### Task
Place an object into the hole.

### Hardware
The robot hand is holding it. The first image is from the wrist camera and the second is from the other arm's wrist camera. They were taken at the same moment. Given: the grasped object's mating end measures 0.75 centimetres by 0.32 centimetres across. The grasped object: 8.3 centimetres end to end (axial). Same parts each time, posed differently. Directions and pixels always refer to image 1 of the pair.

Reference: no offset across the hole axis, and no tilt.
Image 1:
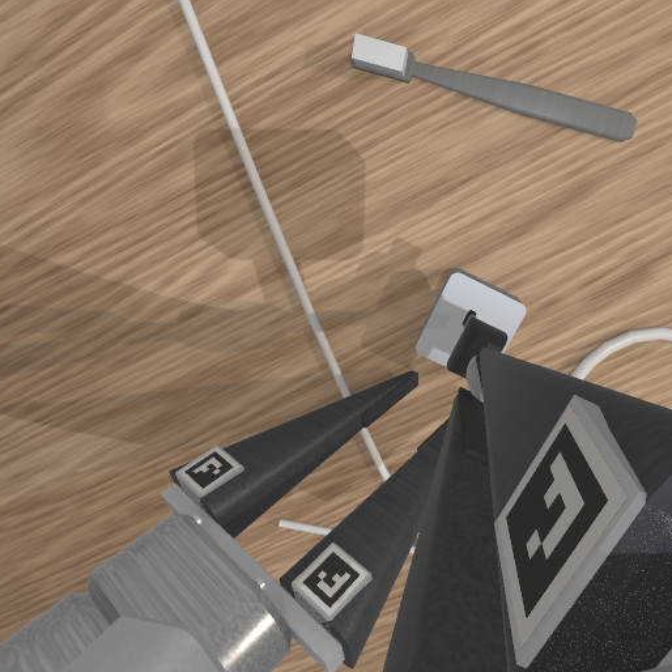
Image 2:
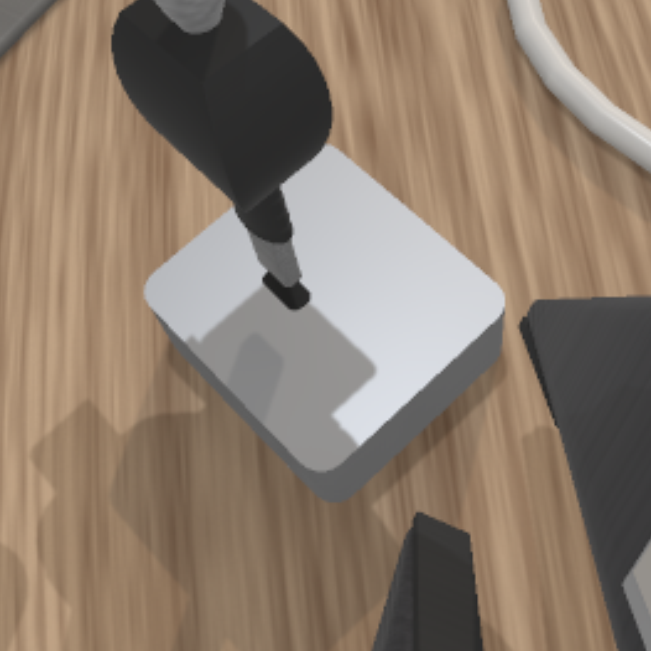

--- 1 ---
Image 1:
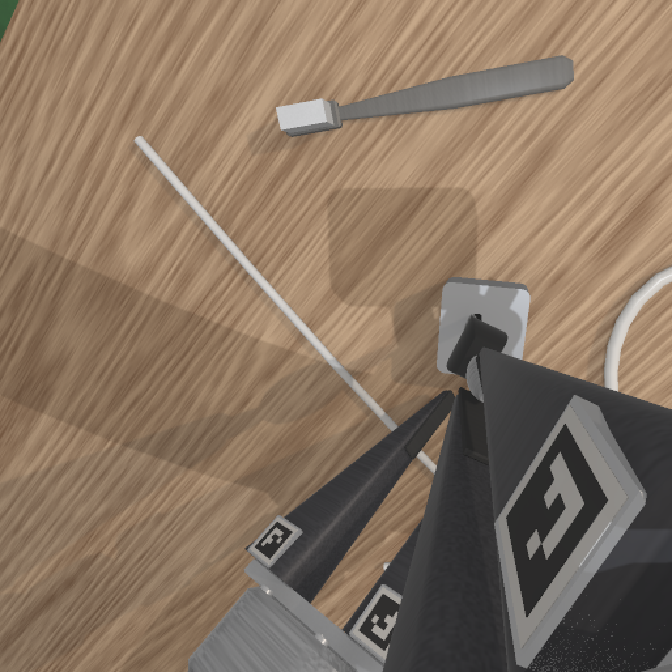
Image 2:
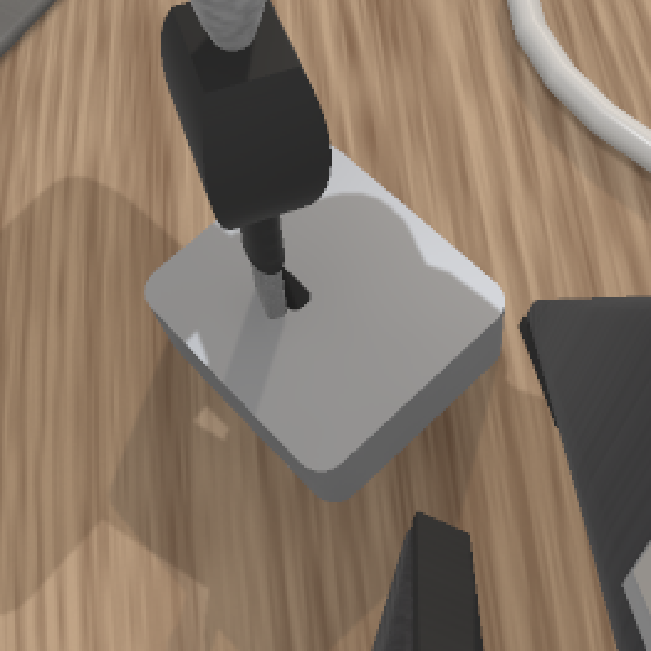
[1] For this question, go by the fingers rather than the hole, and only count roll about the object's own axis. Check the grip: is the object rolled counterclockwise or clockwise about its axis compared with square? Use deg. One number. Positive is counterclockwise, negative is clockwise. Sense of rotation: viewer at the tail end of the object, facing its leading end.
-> 0
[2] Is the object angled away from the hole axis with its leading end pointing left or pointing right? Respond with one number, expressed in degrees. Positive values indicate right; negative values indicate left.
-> -7

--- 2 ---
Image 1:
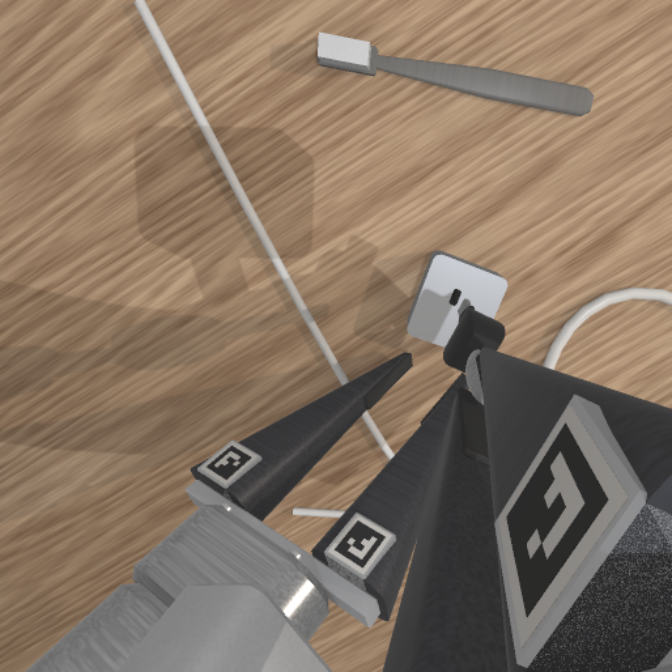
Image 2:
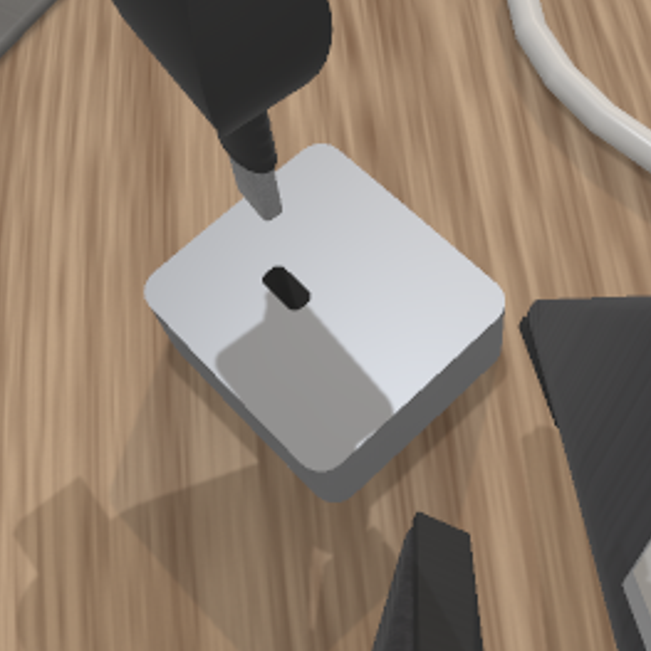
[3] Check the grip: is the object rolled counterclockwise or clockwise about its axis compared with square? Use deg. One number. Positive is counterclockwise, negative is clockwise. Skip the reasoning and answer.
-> -1
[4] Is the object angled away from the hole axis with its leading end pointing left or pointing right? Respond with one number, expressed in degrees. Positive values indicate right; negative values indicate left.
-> +2

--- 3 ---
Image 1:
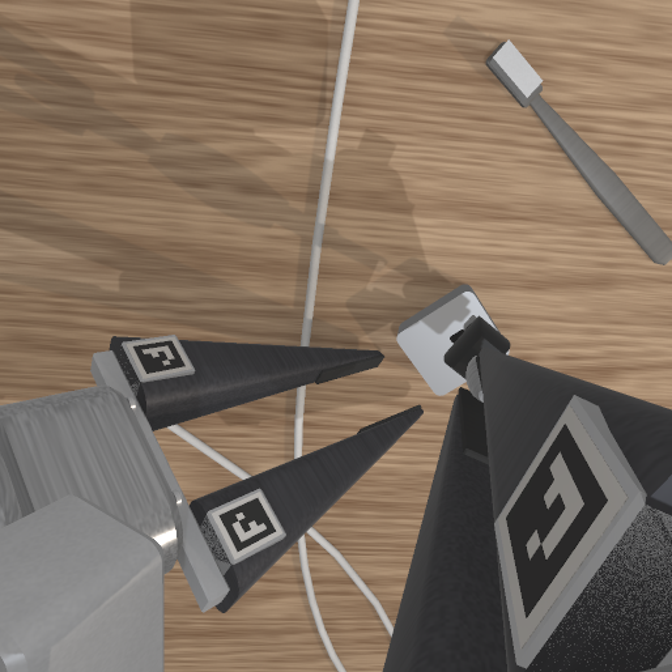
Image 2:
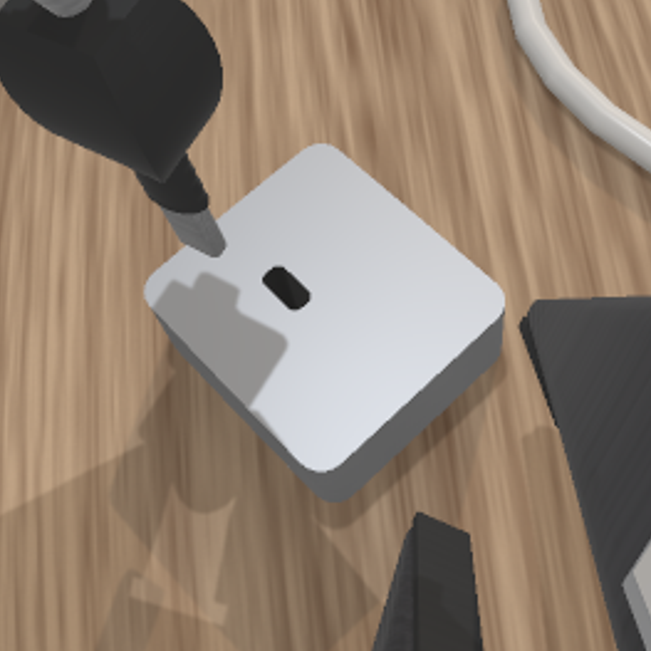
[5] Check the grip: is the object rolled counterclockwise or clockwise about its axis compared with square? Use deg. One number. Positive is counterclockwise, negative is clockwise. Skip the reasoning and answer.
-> -14
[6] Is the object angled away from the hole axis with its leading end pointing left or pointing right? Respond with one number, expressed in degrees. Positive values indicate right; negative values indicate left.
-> +1
